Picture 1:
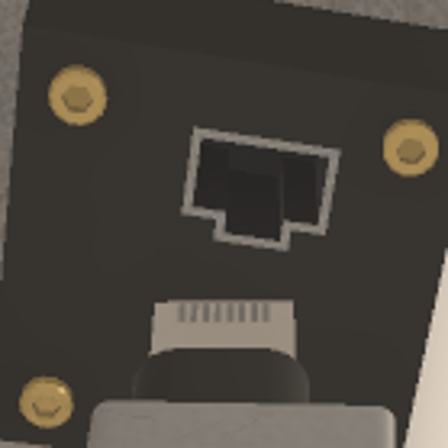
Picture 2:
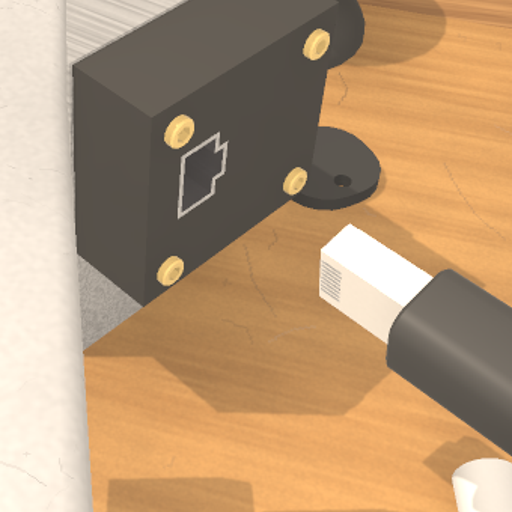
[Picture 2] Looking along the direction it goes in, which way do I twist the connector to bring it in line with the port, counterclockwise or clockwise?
Twist it 9° clockwise.

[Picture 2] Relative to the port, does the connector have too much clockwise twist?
No.

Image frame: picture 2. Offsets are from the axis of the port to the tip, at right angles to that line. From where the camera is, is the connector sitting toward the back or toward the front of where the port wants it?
back

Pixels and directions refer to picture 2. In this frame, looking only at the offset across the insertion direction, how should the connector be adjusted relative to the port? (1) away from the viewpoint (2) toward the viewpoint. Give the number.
2

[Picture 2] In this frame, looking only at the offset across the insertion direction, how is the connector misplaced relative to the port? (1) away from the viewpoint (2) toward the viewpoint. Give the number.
1
